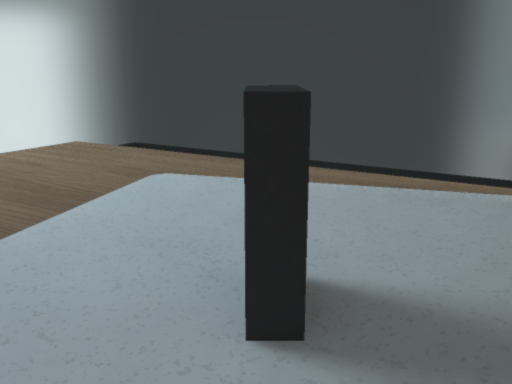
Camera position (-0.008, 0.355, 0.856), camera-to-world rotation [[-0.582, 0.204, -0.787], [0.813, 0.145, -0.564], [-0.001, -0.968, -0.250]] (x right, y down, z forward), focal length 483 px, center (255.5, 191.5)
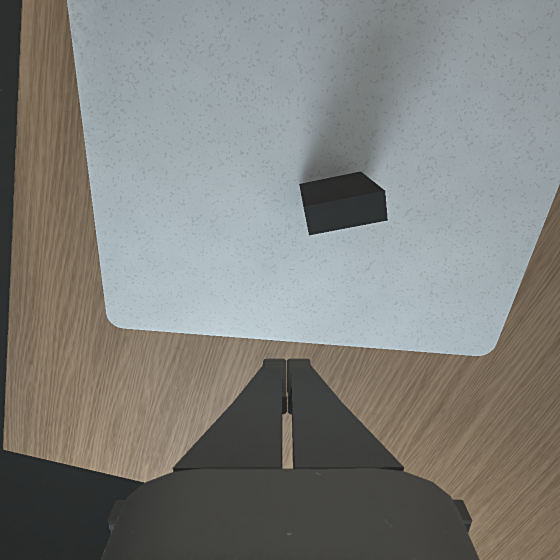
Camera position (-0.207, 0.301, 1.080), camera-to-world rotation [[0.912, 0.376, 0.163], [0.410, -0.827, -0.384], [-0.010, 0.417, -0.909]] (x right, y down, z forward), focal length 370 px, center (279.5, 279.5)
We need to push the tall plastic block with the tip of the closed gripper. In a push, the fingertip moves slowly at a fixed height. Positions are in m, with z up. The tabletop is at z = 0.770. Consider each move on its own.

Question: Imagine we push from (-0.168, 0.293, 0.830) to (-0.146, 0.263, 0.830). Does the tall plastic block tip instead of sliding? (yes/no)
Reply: yes

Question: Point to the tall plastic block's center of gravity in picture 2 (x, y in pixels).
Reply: (337, 199)

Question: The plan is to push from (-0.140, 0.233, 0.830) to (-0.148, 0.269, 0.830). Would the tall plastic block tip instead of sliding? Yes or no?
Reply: Yes
